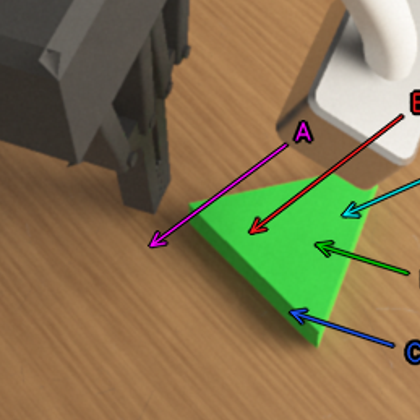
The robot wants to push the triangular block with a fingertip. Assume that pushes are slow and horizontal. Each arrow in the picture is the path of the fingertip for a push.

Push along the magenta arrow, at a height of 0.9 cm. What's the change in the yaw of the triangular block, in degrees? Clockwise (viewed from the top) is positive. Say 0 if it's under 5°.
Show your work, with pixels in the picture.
The push goes from [286, 144] to [151, 245].
In the picture, it goes mostly left.
The center of mass is at [295, 240].
The push's line passes above the center of mass.
Pushing left, above the center of mass, turns it counterclockwise.
Answer: -18
